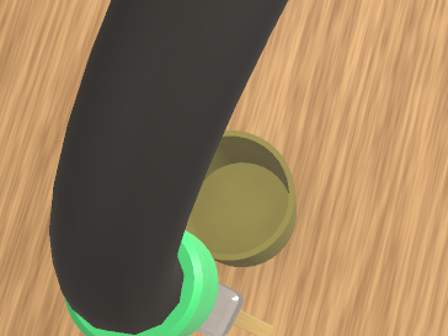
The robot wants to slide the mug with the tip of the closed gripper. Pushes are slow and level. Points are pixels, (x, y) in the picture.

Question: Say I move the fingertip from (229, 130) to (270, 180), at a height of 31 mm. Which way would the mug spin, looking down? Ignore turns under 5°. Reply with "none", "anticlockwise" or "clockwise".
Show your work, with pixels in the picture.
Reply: In the picture, it goes mostly down.
The center of mass is at (230, 198).
The push's line passes right of the center of mass.
Pushing down, right of the center of mass, turns it clockwise.
Answer: clockwise
